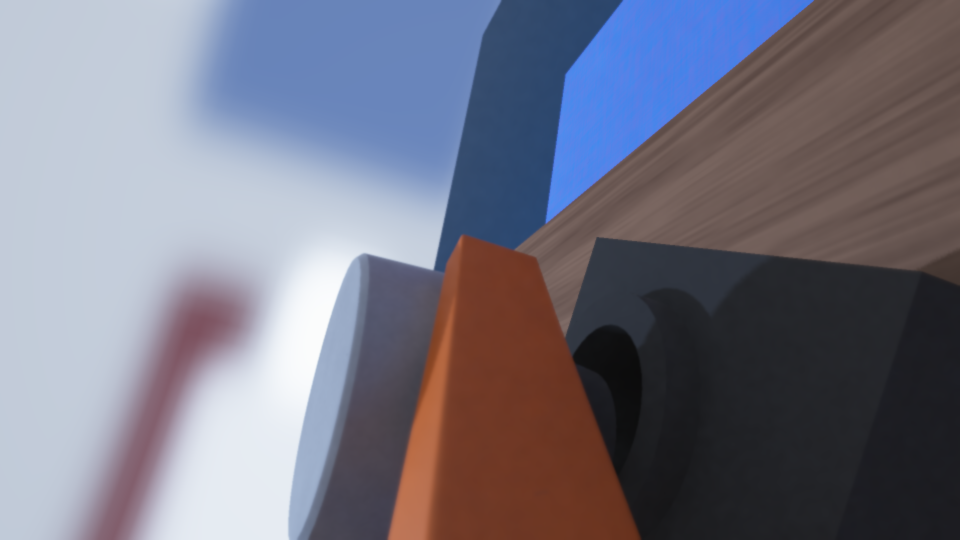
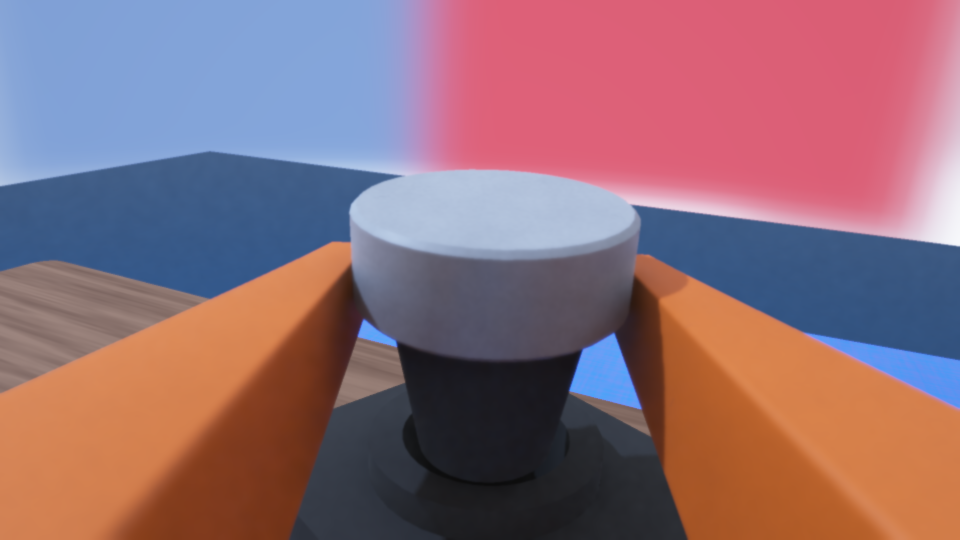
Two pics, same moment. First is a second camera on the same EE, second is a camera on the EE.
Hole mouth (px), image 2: (486, 432)
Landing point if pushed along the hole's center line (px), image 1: (594, 443)
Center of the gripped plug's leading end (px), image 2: (484, 437)
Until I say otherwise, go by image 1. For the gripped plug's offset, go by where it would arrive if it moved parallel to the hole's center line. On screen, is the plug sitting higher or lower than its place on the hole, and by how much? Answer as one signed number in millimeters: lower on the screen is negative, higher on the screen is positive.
-6 mm
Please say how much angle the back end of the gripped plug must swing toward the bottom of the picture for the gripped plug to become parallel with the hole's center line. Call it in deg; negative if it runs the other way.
-3
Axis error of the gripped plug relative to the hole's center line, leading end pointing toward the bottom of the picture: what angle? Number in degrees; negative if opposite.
-3
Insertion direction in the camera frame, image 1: [0.92, 0.28, 0.26]
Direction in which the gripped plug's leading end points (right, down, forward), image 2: [-0.03, 0.93, 0.38]
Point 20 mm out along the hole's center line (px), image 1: (493, 385)
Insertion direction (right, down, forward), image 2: [-0.04, 0.94, 0.33]
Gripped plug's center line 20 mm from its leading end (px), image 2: (489, 343)
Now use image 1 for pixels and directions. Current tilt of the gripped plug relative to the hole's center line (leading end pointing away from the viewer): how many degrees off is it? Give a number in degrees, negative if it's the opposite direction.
+1
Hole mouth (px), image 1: (591, 410)
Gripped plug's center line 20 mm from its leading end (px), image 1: (474, 420)
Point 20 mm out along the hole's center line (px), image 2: (491, 341)
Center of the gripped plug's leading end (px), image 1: (578, 439)
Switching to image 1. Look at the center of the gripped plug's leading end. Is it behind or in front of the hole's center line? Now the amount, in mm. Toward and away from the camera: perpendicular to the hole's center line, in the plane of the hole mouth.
4 mm in front
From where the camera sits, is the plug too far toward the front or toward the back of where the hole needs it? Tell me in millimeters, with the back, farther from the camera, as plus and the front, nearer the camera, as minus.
-4 mm
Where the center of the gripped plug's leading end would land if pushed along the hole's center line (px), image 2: (484, 452)
